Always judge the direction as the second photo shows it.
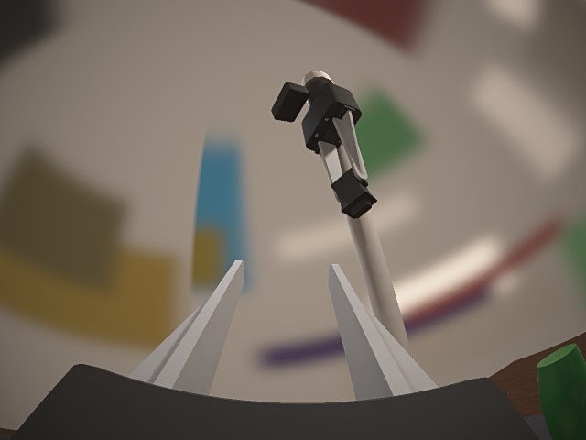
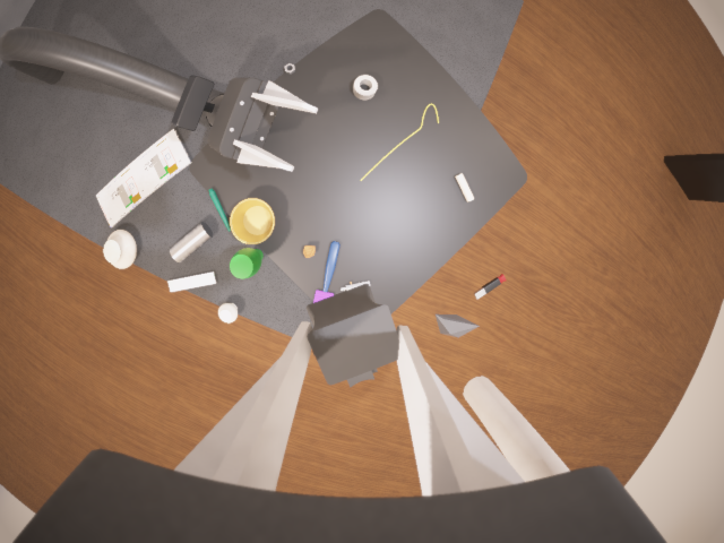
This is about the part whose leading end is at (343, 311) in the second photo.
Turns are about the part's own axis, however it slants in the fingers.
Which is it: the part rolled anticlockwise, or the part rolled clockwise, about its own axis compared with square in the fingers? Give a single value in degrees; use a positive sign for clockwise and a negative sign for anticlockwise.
-21
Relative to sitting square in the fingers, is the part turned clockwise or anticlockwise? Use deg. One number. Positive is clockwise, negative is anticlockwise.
-21
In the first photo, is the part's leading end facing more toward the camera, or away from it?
Toward
